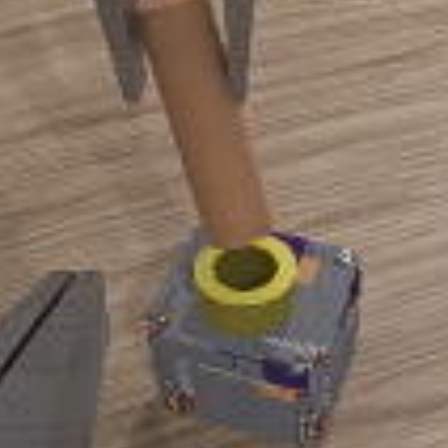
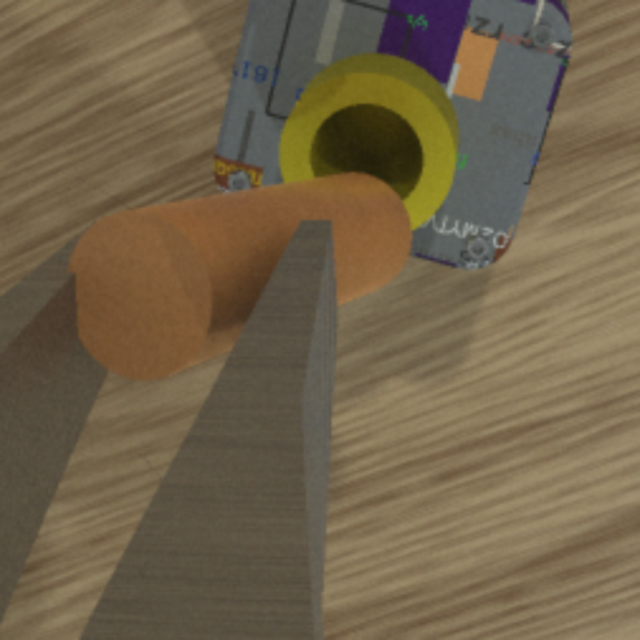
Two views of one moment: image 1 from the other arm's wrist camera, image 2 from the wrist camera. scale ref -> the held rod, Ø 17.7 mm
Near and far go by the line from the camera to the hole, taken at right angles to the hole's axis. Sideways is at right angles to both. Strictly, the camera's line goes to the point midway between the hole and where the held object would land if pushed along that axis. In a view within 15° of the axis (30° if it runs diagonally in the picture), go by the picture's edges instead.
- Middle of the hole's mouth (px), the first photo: [245, 267]
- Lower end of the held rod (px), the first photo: [240, 231]
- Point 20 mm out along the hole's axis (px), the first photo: [241, 212]
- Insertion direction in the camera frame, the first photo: [0.00, 0.67, 0.74]
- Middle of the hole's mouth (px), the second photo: [366, 158]
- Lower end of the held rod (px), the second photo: [354, 233]
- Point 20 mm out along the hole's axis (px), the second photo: [351, 202]
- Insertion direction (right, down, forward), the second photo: [0.00, -0.40, 0.92]
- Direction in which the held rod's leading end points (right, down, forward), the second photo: [0.24, -0.14, 0.96]
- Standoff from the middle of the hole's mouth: 18.2 mm
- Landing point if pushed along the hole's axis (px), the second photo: [368, 191]
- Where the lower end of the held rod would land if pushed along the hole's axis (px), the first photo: [243, 281]
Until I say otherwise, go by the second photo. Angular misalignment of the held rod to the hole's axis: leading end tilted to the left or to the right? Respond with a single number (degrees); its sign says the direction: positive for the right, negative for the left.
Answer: +18
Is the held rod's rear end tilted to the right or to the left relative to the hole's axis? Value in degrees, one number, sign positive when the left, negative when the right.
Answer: +18
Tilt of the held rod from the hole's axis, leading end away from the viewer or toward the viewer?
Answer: Away
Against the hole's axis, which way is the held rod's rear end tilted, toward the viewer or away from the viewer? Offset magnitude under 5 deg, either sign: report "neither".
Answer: Toward
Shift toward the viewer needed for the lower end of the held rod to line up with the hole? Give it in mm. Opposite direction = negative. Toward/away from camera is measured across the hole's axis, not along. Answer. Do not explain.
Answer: +5.1
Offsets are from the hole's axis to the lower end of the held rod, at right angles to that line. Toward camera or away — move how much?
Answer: 5.1 mm toward the camera.
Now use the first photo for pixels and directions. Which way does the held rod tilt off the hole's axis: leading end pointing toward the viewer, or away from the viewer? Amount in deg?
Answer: 17 deg toward
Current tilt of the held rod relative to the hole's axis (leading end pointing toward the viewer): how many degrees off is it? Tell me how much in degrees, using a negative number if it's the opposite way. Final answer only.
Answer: +17
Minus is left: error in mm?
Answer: -0.6 mm
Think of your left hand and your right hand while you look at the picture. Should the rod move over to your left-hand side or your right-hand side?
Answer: It should move over to the right-hand side.
